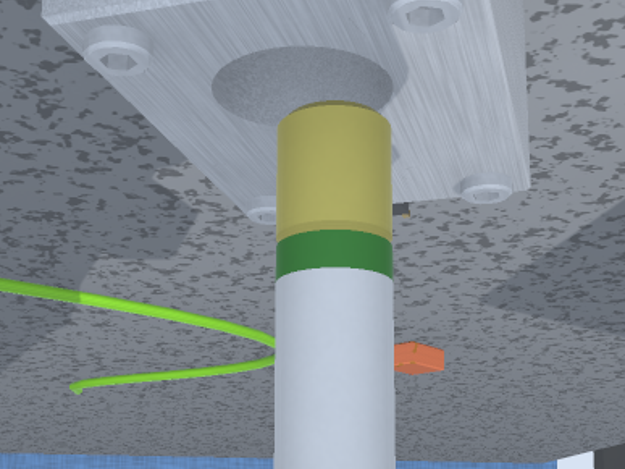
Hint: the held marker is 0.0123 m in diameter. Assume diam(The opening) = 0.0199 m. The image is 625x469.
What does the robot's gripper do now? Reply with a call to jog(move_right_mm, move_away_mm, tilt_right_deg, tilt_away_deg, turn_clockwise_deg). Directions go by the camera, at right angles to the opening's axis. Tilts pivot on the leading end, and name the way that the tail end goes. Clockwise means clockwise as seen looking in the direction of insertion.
jog(-3.4, 1.3, 0, 0, 0)

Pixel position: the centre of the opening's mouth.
(302, 90)

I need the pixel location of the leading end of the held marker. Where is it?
(334, 121)

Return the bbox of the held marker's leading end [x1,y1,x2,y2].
[286, 100, 381, 140]

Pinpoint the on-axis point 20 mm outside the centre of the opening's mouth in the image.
(302, 267)

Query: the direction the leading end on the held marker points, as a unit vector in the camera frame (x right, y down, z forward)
[0.00, -0.98, 0.18]

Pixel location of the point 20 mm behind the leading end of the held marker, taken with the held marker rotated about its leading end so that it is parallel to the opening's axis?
(334, 302)

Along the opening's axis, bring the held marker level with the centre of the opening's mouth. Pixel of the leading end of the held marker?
(333, 85)

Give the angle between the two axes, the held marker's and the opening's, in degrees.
0°
